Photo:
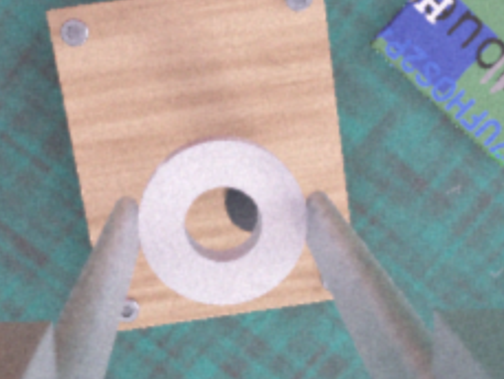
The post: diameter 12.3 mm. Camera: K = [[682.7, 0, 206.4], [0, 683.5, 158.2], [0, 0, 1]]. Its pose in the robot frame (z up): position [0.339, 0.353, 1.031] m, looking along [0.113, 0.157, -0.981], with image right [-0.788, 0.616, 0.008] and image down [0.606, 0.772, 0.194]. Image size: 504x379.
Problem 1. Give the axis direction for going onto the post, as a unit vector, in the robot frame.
[0.00, 0.00, -1.00]

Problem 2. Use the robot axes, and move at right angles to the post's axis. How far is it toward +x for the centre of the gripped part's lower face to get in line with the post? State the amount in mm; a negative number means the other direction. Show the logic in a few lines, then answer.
Move to the right ≈ 7.2 mm, along [-0.90, 0.44, 0.00]
Move further from the camera ≈ -0.4 mm, along [0.44, 0.90, 0.00]
x: 7.2 × -0.9 + -0.4 × 0.44 = -6.7 mm
=> -6.7

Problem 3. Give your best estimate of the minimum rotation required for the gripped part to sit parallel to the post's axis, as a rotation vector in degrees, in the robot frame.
[1, 2, 0]

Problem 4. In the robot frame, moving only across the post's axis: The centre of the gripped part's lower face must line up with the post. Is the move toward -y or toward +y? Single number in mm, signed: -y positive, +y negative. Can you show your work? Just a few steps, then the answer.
Move to the right ≈ 7.2 mm, along [-0.90, 0.44, 0.00]
Move further from the camera ≈ -0.4 mm, along [0.44, 0.90, 0.00]
y: 7.2 × 0.44 + -0.4 × 0.9 = 2.8 mm
=> -2.8
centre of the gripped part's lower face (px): [220, 214]
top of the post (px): [256, 202]
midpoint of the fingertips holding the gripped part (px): [222, 223]
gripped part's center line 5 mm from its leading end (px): [222, 221]
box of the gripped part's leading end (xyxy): [140, 134, 300, 290]
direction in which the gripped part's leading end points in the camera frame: [-0.04, -0.19, 0.98]
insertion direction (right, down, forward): [-0.01, -0.19, 0.98]
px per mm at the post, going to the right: 5.2
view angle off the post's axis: 16°
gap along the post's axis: 1.7 mm
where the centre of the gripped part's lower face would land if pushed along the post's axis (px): [220, 212]
